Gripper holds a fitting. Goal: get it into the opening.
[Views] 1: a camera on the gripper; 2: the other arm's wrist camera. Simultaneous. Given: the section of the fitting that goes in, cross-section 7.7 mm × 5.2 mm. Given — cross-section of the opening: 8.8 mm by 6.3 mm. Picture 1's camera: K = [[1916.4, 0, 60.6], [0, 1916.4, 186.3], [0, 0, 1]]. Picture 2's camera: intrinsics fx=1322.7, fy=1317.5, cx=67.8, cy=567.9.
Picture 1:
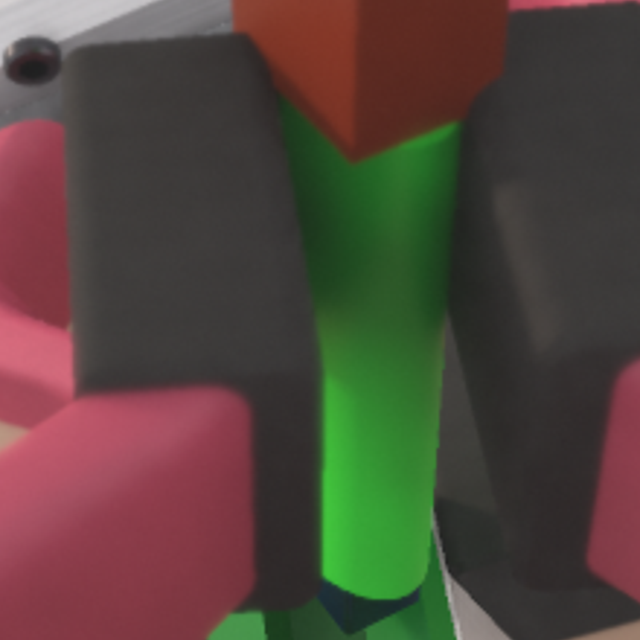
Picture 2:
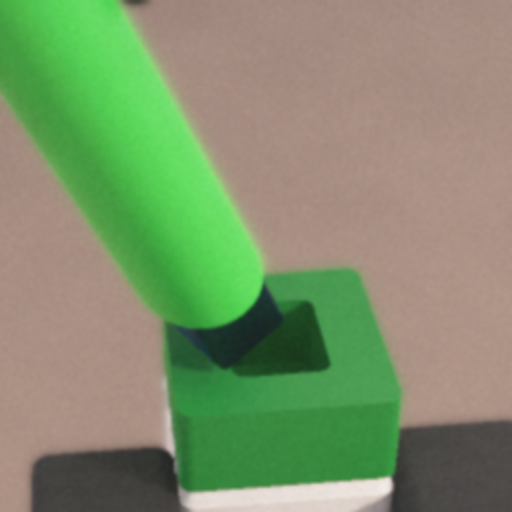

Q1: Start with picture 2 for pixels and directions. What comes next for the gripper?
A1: Tilt the fitting's tail end 22° right and 16° to the far side, pivoting on its leading end. Twist it 25° clockwise, as seen from its tail end. Shift the fitting 3.2 mm right. Then slide it straight in.
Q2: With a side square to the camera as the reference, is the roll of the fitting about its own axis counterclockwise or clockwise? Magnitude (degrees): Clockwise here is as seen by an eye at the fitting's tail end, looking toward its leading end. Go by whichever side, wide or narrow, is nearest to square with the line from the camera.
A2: Counterclockwise, 12°
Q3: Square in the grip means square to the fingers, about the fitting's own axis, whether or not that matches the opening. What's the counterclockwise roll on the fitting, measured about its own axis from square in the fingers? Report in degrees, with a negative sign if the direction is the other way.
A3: 25
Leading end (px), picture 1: (348, 575)
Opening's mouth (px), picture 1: (308, 596)
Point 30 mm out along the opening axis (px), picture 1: (81, 395)
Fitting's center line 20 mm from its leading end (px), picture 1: (354, 347)
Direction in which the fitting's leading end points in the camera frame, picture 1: [0.08, 0.74, 0.66]
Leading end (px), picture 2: (224, 319)
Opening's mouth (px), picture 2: (273, 337)
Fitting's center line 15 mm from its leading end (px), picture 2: (123, 156)
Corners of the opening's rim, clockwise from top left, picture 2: (219, 305), (311, 298), (333, 370), (233, 378)
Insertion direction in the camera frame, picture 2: [0.08, 0.73, 0.67]
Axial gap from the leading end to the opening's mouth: 1.5 mm
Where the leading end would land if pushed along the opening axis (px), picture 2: (224, 339)
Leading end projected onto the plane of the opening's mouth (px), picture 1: (357, 584)
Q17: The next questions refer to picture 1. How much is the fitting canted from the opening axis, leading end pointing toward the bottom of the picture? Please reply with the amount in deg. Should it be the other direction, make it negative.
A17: 14
